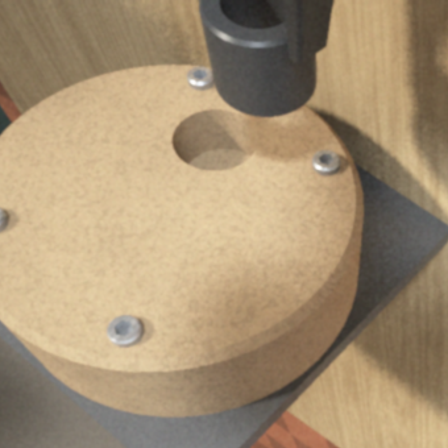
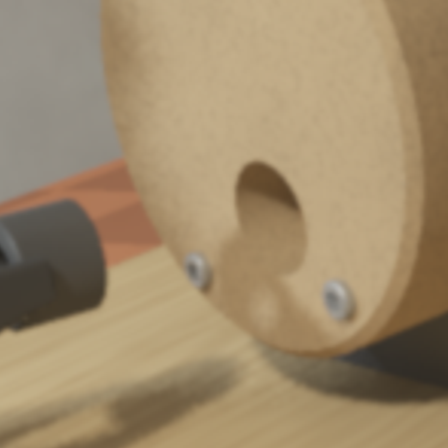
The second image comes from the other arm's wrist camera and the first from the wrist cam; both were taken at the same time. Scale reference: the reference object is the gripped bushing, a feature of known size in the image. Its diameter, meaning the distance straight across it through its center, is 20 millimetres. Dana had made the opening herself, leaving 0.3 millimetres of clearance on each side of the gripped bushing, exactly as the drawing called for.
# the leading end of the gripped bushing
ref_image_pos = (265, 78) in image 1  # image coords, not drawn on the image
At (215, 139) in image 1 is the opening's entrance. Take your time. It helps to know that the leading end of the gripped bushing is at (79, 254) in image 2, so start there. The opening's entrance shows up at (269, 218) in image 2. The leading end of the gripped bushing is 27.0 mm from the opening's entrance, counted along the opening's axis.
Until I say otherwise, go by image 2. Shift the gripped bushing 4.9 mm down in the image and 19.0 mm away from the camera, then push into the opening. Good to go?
No. That move goes the wrong way. Swing the gripped bushing's rear end 3 deg down in the image, pivoting on its leading end. Shift the gripped bushing 4.9 mm down in the image and 19.0 mm towards the camera. Then push it straight in.
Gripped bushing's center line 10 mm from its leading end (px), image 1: (260, 31)
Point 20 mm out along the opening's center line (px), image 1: (199, 64)
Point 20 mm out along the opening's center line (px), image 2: (173, 252)
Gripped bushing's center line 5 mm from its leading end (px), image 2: (53, 261)
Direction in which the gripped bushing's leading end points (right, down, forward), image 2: [0.84, -0.21, 0.50]
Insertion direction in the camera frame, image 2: [0.81, -0.26, 0.52]
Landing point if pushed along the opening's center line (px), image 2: (207, 210)
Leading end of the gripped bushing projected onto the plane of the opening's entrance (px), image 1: (276, 180)
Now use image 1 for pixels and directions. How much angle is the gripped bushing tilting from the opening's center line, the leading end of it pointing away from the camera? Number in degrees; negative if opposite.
3
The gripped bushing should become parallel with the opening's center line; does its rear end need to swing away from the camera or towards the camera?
Away
